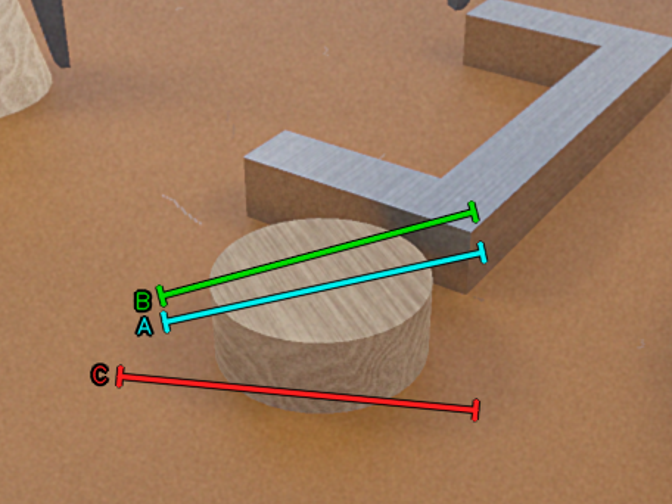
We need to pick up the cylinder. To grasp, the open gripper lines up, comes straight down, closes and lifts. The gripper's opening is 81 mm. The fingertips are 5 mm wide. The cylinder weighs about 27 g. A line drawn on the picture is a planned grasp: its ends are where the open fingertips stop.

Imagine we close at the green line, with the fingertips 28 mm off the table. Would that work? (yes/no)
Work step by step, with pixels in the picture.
Open fingertips: (161, 295) and (473, 211)
Way in: clear.
Between the pads: nothing. They close 7 mm short of it.
Answer: no
